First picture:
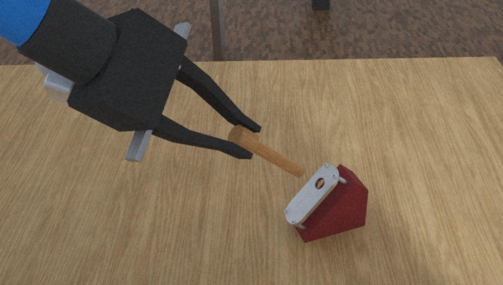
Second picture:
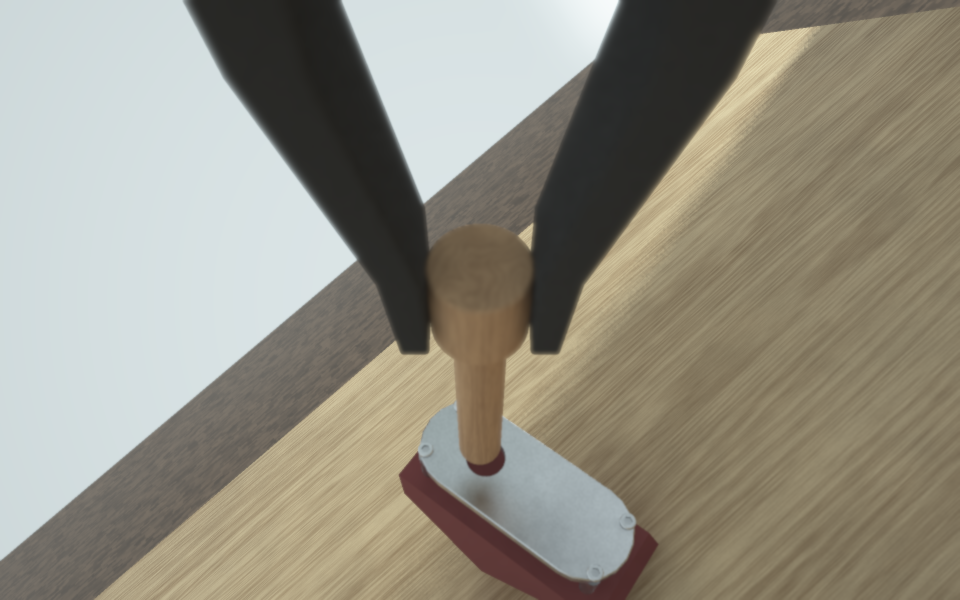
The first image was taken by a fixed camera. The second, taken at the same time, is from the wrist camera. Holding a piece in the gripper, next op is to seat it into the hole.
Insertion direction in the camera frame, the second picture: [0.00, 0.51, 0.86]
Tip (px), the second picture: (480, 444)
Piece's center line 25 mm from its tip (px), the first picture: (282, 162)
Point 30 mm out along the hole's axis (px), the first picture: (299, 171)
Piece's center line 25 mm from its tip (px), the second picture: (480, 408)
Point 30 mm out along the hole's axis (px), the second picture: (486, 421)
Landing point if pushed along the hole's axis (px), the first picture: (316, 181)
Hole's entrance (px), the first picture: (319, 183)
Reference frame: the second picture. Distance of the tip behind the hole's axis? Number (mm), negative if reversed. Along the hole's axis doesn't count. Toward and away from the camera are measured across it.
-5.0
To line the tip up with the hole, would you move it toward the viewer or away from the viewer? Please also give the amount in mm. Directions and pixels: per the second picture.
5.0 mm away
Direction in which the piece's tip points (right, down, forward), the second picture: [0.00, 0.53, 0.85]
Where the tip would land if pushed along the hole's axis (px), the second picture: (480, 472)
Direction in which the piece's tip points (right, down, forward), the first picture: [0.69, 0.40, 0.60]
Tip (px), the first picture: (299, 172)
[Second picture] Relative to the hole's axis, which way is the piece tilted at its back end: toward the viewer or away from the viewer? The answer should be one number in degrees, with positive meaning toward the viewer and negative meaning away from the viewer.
-1
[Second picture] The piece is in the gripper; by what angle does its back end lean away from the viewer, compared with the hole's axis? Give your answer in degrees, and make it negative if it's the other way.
+1
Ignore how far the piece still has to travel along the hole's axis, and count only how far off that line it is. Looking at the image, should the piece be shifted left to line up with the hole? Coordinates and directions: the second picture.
No
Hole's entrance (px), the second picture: (485, 457)
